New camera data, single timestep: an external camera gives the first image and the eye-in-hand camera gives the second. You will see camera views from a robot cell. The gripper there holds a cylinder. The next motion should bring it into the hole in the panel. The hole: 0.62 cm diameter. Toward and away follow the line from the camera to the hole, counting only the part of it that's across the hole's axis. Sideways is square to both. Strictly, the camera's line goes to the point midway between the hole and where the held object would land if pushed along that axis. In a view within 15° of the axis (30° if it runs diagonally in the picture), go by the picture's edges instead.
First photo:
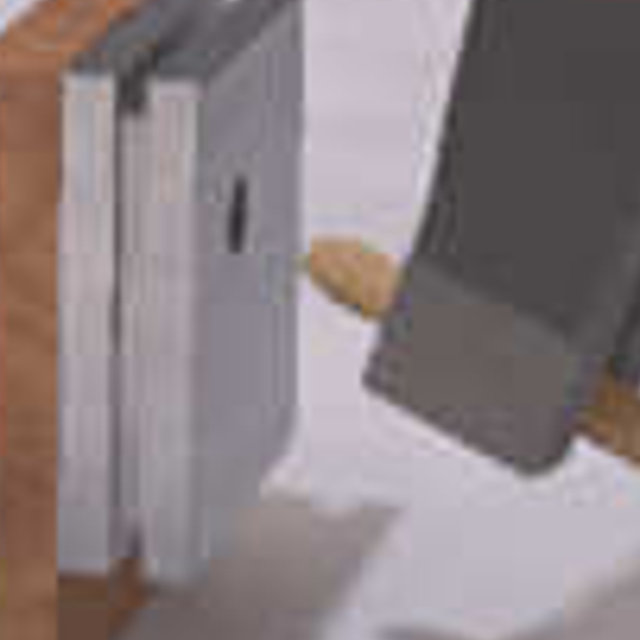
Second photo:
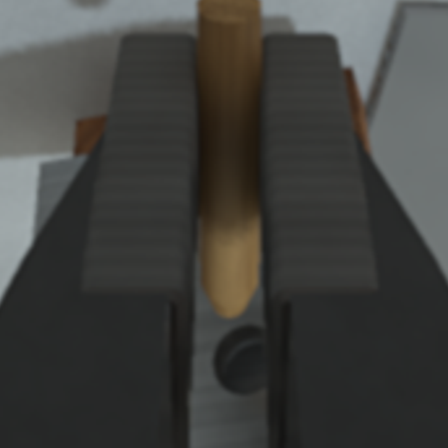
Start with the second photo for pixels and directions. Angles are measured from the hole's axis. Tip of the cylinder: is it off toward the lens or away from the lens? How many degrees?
Toward the lens, 10°

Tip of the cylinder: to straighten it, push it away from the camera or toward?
Away

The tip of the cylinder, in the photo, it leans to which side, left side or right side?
left

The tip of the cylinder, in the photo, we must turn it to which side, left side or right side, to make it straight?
right

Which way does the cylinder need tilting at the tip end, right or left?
Right

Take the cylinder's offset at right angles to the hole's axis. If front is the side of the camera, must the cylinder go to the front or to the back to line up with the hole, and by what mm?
To the front, 2.1 mm.
